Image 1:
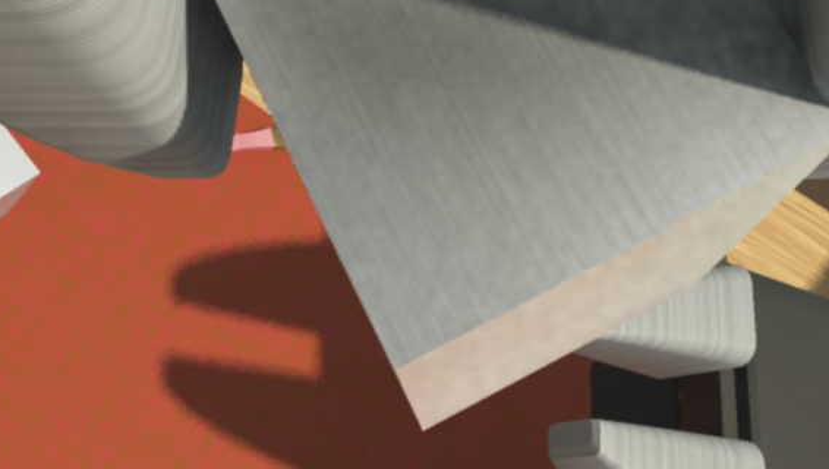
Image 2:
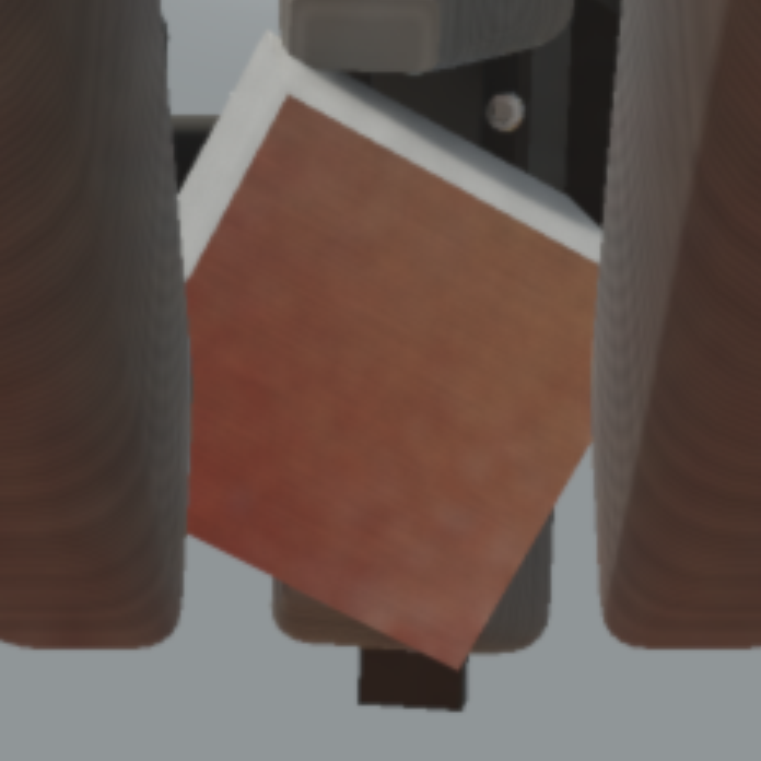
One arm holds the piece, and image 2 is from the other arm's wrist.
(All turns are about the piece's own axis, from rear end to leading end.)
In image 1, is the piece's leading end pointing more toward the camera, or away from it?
away
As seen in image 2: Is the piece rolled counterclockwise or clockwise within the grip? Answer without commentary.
clockwise
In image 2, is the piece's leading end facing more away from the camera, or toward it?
toward
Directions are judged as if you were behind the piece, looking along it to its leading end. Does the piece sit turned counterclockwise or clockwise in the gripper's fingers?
counterclockwise
